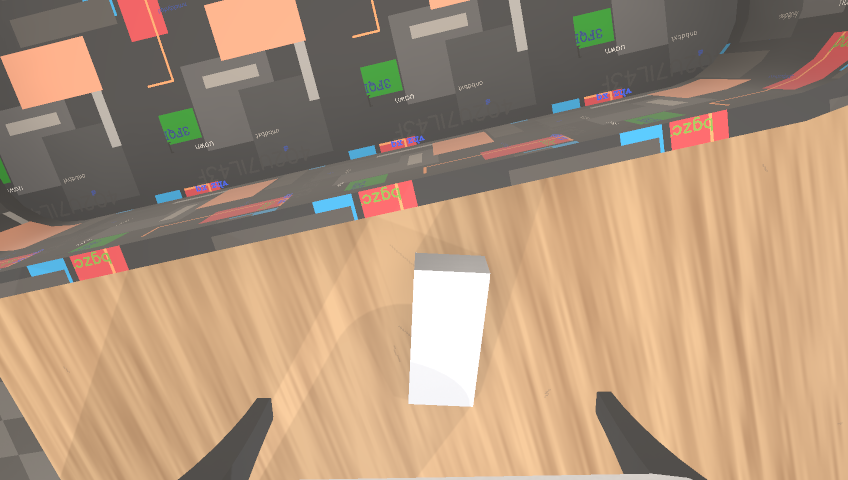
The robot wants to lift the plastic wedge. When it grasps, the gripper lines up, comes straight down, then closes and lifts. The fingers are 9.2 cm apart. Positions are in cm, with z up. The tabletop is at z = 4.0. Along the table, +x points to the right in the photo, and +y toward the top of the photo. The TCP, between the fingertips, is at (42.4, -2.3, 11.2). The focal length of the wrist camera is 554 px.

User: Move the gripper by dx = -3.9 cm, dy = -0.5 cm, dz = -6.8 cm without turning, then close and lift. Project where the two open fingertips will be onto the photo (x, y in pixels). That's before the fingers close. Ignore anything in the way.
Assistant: (221, 320) and (448, 315)

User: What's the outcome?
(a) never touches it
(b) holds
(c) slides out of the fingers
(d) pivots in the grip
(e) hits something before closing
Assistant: e

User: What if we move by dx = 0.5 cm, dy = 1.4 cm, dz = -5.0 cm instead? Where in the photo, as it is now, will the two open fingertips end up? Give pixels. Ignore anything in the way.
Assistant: (319, 294) and (572, 289)
